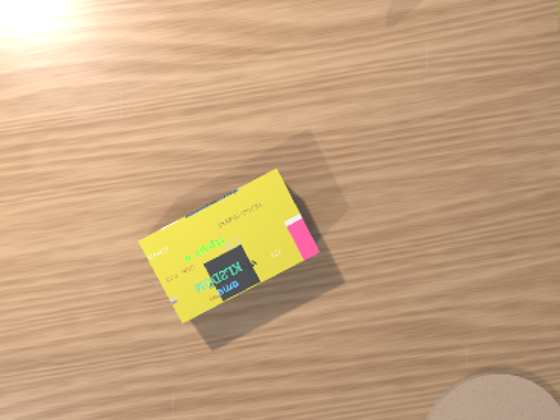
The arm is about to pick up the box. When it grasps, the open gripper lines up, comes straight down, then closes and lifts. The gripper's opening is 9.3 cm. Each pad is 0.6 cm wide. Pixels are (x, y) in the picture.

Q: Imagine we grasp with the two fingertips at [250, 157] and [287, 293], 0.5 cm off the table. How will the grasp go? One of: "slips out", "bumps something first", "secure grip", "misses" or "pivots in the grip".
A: secure grip
